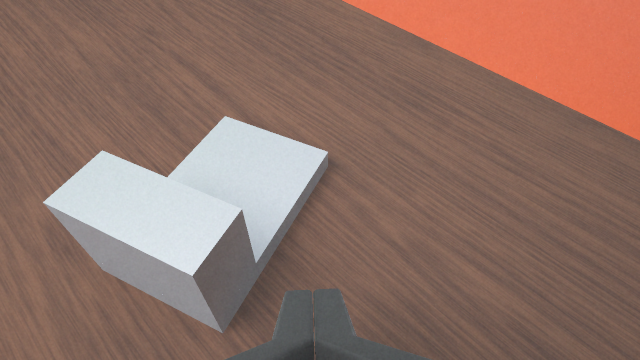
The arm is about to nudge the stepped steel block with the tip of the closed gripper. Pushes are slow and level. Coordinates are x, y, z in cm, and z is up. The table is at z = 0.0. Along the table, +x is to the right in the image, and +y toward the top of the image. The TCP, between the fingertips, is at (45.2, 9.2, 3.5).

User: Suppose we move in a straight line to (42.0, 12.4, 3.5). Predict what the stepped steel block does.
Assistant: It slides along with almost no turn.

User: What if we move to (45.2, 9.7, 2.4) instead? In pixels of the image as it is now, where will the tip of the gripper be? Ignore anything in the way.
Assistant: (314, 320)

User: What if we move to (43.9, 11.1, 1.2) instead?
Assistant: (280, 294)
